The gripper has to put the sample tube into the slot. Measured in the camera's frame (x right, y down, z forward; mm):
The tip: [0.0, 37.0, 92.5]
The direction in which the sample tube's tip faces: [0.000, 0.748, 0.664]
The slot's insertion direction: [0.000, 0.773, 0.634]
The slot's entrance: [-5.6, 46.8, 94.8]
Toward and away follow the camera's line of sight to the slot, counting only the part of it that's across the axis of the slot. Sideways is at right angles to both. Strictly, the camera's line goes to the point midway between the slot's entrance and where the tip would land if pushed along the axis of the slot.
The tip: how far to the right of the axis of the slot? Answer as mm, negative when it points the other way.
5.9
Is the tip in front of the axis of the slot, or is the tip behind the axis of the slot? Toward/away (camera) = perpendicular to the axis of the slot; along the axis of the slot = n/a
behind
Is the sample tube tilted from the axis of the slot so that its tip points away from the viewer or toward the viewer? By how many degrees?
away, 2 deg
